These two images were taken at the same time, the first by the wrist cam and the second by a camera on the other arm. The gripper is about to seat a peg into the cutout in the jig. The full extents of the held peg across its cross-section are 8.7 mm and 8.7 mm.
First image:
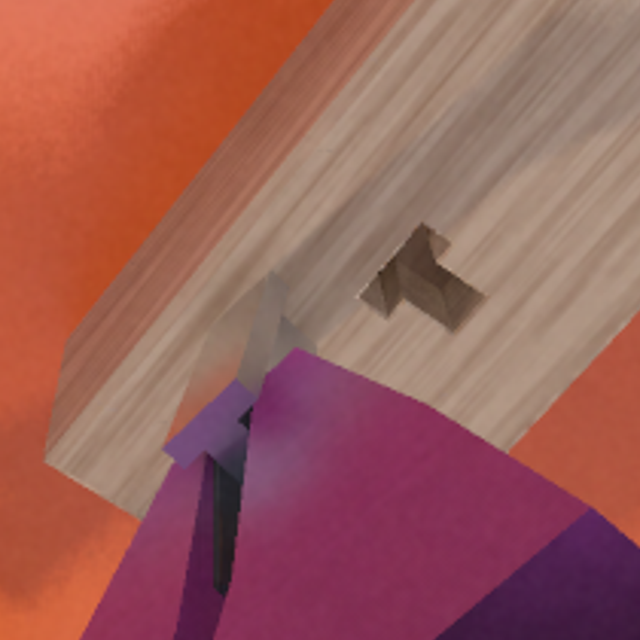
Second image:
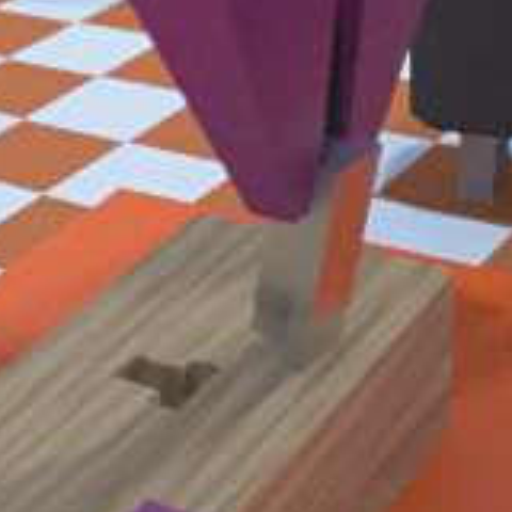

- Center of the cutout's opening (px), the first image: (430, 288)
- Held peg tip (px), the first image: (272, 329)
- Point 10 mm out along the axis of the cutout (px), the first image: (445, 340)
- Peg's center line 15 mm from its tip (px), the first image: (255, 390)
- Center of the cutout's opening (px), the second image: (161, 375)
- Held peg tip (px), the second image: (289, 339)
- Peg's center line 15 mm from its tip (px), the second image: (309, 236)
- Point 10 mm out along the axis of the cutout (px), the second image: (156, 301)
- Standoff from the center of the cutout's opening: 1.1 mm
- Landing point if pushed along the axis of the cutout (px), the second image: (289, 347)
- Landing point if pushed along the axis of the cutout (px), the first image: (272, 323)
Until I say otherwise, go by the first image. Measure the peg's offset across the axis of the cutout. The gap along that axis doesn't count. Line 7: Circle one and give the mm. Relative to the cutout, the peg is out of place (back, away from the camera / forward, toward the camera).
Back, away from the camera, 1.0 mm
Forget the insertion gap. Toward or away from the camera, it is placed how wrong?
Too far away from the camera
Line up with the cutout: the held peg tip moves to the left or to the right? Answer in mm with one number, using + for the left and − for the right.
-15.9
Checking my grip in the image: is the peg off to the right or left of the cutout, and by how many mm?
Left, 15.9 mm
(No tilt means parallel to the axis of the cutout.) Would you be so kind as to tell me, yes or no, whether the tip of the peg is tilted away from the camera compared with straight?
Yes
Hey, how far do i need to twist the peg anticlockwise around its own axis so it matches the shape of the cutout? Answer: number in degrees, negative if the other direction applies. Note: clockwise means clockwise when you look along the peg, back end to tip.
6
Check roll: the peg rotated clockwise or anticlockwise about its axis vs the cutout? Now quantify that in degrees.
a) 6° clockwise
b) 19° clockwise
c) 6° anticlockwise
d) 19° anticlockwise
a
